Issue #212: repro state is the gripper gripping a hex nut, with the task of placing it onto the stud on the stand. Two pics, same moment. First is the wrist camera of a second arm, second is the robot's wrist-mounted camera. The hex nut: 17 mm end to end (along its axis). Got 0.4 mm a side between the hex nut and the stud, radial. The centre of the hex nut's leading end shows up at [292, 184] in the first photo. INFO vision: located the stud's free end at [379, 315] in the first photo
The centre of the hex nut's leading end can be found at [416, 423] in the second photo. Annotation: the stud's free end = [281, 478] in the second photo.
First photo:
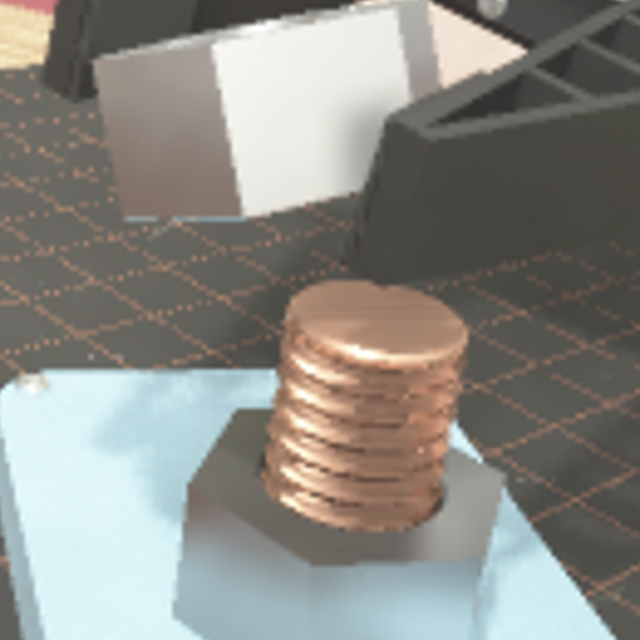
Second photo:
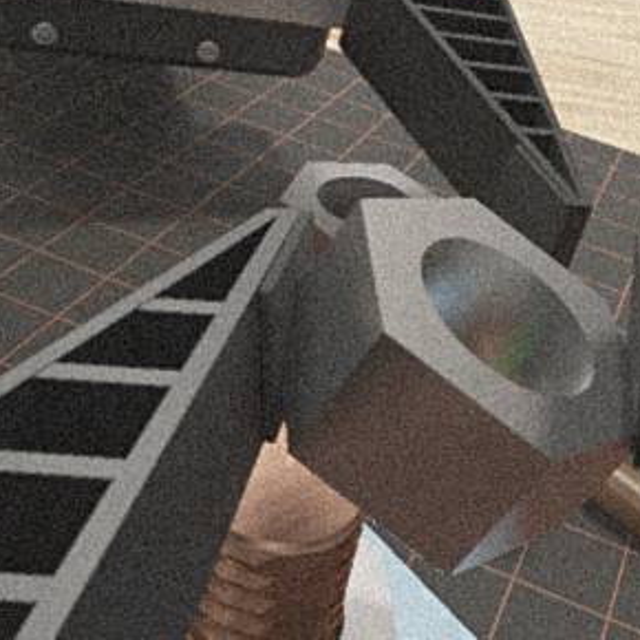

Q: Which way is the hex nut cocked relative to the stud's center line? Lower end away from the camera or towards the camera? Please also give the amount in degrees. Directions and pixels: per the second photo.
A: 1° away
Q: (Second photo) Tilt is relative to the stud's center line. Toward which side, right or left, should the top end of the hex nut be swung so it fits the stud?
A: left
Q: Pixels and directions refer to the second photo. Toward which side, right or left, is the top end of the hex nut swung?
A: right
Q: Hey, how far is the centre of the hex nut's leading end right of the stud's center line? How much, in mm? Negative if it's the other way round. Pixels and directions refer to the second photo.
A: 12.5
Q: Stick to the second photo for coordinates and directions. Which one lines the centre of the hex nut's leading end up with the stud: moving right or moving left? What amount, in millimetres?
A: 12.5 mm left
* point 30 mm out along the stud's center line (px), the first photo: [424, 40]
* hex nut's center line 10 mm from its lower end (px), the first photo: [275, 92]
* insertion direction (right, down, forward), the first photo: [-0.12, 0.93, 0.34]
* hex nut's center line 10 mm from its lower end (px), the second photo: [469, 359]
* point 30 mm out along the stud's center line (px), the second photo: [330, 243]
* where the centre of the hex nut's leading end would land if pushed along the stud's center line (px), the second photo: [395, 502]
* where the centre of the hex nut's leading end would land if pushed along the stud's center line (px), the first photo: [279, 278]
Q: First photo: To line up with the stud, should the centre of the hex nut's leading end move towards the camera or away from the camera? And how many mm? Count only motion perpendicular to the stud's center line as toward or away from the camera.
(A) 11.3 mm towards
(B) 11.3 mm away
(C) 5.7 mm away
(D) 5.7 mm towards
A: D
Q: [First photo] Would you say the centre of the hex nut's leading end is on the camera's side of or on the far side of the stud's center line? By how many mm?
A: 5.7 mm to the far side
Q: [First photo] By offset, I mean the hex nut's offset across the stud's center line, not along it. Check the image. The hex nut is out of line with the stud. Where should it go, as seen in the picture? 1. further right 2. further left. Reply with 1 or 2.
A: 1
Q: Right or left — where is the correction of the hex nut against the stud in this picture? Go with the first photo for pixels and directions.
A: Right
